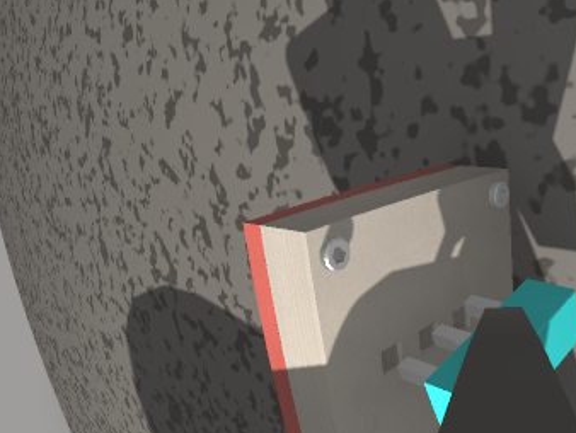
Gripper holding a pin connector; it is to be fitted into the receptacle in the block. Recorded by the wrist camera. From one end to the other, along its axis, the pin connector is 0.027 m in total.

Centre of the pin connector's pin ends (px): [438, 334]
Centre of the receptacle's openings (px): [429, 338]
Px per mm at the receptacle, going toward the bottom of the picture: 4.4
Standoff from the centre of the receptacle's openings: 0.6 mm
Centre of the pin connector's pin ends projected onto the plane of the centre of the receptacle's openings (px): [436, 334]
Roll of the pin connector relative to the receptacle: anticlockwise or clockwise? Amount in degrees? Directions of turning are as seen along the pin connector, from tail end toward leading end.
Anticlockwise, 16°
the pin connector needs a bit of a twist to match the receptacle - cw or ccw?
cw
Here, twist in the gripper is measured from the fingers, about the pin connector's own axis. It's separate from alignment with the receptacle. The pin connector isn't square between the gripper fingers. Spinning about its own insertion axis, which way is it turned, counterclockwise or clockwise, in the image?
counterclockwise
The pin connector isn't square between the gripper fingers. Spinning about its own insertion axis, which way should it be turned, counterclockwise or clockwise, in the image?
clockwise
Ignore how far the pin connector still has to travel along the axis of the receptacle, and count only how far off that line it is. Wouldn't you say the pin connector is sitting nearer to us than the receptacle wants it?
No
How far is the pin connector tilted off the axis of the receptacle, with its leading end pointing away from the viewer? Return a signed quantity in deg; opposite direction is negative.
1
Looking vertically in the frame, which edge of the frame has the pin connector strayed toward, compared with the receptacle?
The top edge
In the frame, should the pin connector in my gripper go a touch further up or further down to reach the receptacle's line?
down
